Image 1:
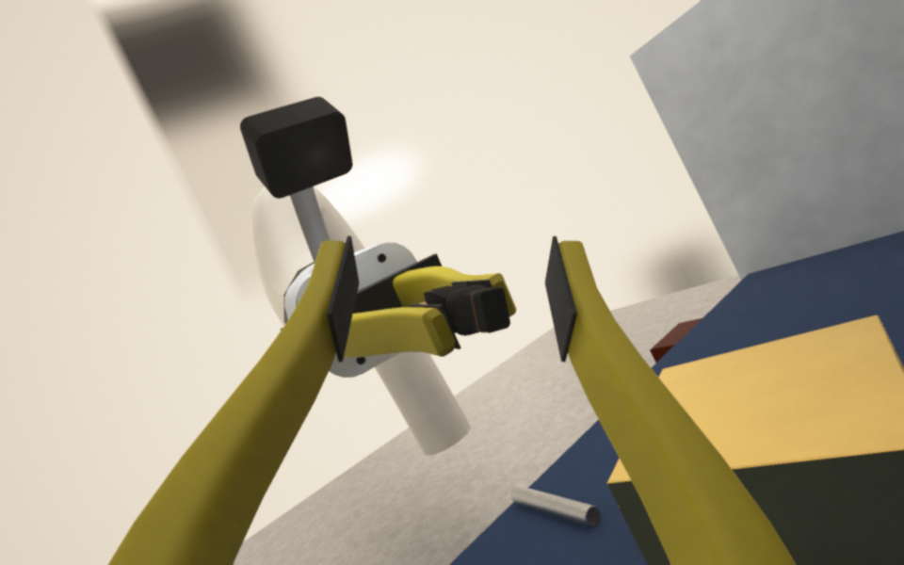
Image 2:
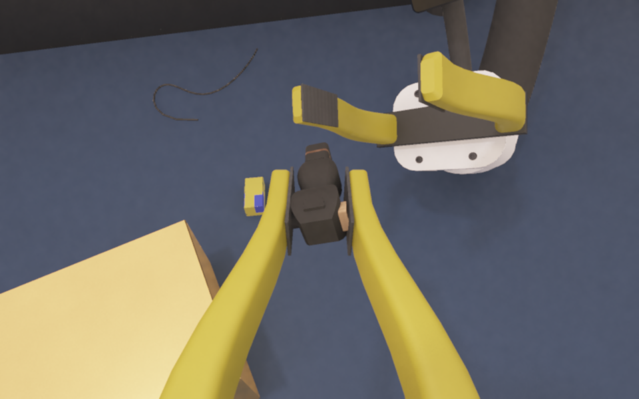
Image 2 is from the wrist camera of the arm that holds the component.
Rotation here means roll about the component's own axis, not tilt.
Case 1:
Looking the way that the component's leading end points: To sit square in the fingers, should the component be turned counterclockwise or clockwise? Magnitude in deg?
14° clockwise
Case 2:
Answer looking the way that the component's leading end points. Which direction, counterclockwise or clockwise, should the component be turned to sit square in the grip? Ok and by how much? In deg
14° clockwise
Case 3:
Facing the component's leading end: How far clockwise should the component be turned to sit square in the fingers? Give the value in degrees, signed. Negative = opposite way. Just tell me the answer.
-14
